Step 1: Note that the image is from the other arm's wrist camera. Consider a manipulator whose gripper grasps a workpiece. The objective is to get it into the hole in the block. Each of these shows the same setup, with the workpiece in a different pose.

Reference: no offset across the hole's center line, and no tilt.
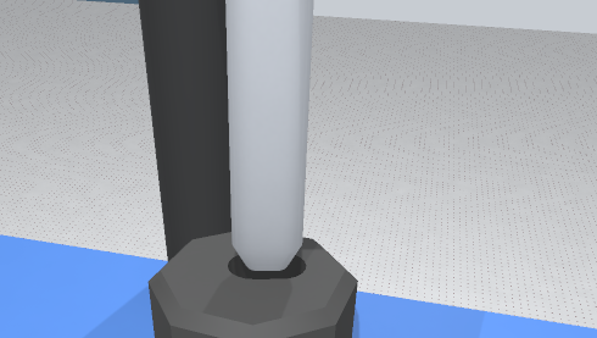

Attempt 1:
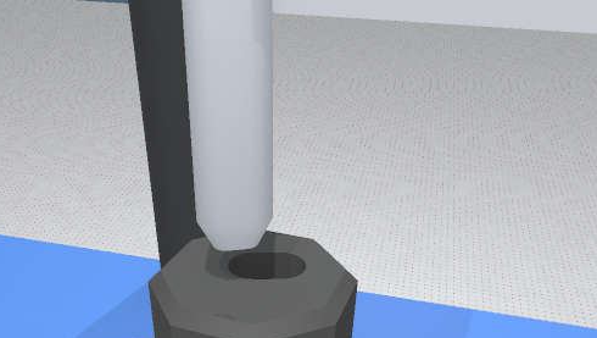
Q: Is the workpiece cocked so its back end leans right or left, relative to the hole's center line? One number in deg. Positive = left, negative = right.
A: 1
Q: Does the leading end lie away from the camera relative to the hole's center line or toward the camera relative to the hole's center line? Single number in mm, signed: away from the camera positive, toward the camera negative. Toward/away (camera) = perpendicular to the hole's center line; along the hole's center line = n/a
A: -5.1
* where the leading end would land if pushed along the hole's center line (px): x=236, y=282

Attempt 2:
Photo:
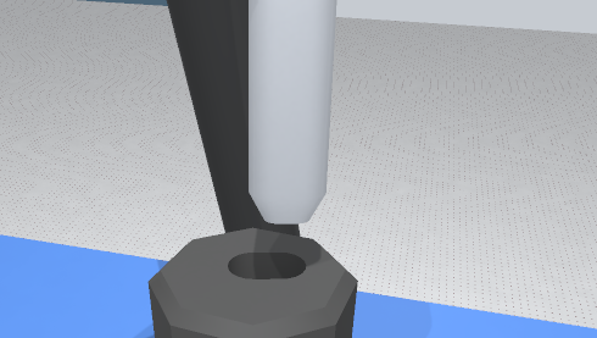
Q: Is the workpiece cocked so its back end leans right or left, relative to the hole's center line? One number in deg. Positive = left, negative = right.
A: 0
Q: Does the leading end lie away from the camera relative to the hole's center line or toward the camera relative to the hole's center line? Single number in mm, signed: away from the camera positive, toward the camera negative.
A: -3.9
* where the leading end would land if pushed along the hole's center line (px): x=284, y=278

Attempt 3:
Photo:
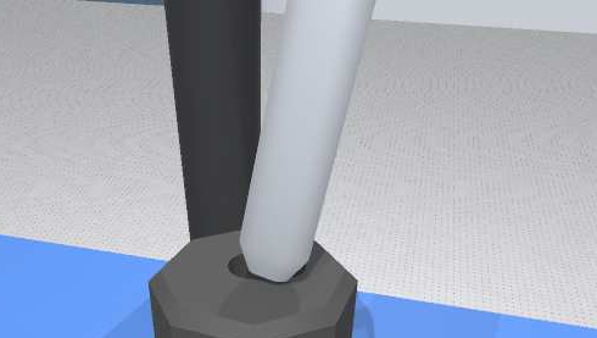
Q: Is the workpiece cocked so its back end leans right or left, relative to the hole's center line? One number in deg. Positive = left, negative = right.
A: -11
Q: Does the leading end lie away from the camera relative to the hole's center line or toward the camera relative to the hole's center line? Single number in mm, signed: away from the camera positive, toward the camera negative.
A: -3.6
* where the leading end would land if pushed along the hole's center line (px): x=268, y=277

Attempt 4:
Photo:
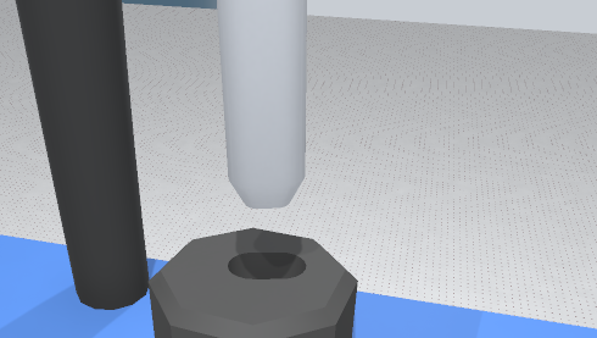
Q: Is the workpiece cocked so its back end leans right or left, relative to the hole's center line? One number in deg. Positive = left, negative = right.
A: 2
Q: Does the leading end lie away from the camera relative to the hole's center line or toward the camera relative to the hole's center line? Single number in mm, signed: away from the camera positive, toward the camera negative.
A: -1.6
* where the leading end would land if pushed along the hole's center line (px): x=266, y=270

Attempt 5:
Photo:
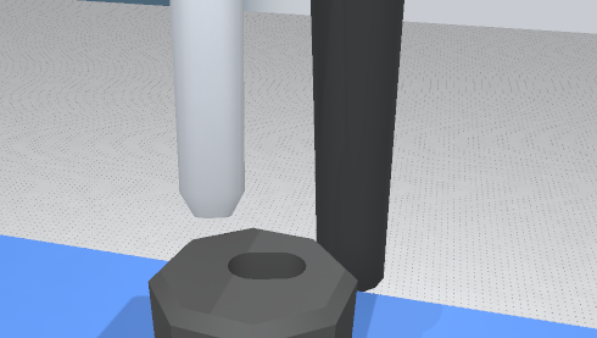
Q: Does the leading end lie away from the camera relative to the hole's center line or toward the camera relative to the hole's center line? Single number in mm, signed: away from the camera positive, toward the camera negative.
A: 10.8
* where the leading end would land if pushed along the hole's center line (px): x=213, y=234

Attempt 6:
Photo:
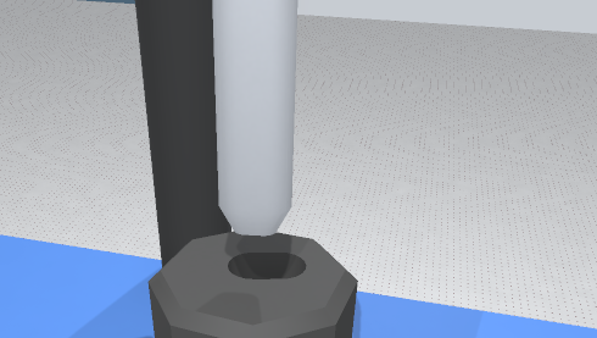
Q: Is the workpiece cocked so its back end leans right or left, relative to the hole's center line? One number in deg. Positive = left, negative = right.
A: 0
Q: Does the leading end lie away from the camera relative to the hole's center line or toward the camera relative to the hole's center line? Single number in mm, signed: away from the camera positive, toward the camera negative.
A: -0.2
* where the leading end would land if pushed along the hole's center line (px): x=255, y=265

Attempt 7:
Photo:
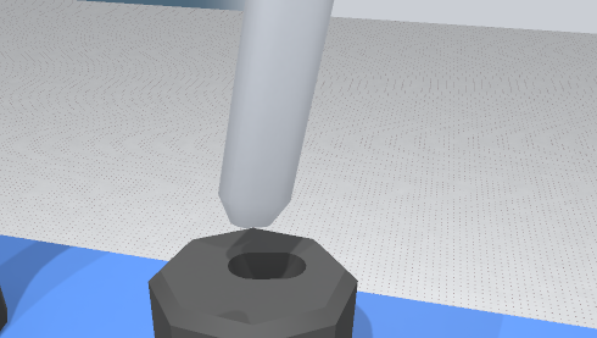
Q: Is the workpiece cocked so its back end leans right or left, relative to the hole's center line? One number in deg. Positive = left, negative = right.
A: -9
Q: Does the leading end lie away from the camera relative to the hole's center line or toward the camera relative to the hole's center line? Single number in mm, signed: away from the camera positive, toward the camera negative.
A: -1.6
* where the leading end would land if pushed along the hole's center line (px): x=250, y=270
